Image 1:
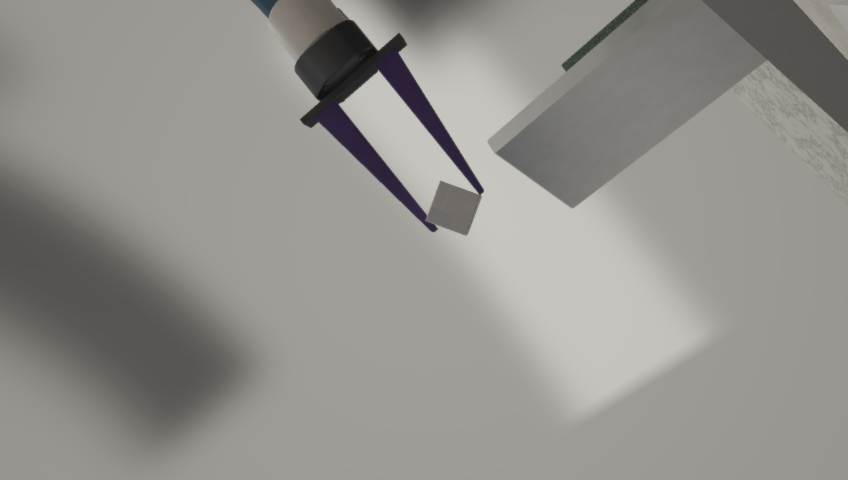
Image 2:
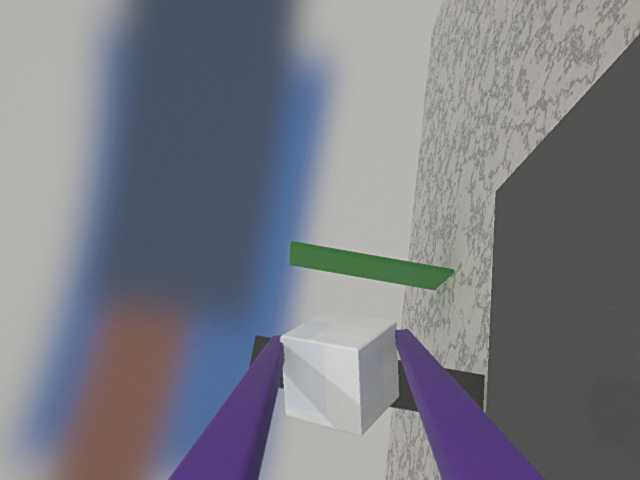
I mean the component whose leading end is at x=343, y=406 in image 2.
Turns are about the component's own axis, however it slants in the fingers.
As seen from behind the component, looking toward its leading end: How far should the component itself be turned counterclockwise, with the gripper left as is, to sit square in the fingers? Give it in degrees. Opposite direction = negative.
+30.8
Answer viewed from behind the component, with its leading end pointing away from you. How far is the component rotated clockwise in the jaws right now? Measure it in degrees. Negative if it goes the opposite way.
+30.8
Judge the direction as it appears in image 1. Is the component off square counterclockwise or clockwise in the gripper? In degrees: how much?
Counterclockwise, 30.8°
